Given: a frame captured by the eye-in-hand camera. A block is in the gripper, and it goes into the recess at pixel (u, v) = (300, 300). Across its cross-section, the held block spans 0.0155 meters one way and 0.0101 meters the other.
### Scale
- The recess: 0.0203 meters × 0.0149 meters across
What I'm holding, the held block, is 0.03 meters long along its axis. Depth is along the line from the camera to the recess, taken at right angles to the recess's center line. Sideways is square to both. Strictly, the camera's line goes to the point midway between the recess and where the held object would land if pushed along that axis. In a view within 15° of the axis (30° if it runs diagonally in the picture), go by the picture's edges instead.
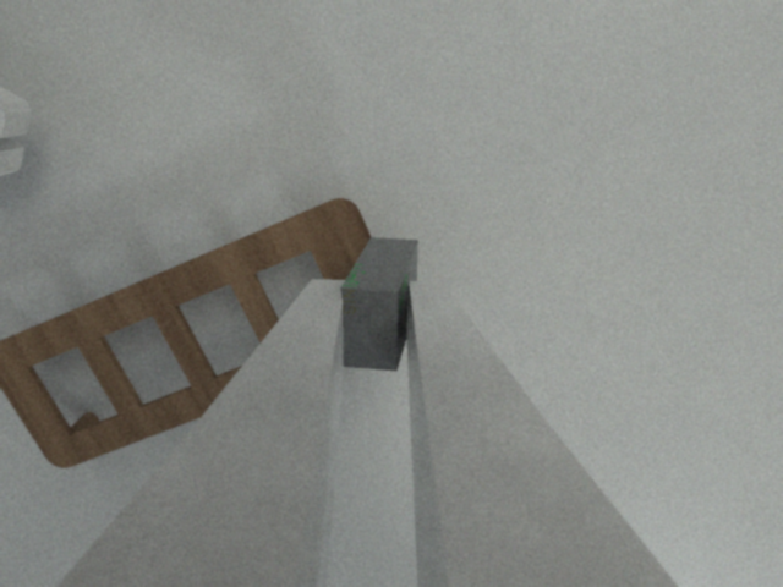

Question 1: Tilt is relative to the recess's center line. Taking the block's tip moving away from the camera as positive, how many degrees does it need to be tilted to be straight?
7°
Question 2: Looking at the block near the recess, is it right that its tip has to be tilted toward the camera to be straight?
No
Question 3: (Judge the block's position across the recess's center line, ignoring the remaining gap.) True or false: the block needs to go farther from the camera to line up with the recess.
True
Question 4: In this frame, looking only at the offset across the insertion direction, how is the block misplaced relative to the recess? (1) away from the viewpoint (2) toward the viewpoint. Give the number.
2
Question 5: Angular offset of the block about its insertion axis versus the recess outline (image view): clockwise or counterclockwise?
clockwise
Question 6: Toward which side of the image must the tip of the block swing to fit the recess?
Left
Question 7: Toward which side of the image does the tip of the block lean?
Right
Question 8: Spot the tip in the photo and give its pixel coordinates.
[394, 272]
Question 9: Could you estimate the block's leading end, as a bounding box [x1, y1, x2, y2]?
[371, 237, 418, 307]
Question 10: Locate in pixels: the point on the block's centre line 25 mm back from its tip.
[374, 319]
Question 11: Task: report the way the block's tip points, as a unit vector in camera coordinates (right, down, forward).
[0.15, -0.37, 0.92]
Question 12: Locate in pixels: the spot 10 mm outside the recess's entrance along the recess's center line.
[292, 314]
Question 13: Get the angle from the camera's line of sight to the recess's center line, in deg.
21°
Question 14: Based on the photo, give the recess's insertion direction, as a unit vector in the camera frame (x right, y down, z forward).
[0.04, -0.30, 0.95]
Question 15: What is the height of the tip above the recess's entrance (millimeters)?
10.1 mm
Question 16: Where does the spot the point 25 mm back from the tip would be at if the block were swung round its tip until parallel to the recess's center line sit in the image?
[389, 309]
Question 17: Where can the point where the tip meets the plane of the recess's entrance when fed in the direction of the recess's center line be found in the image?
[395, 261]
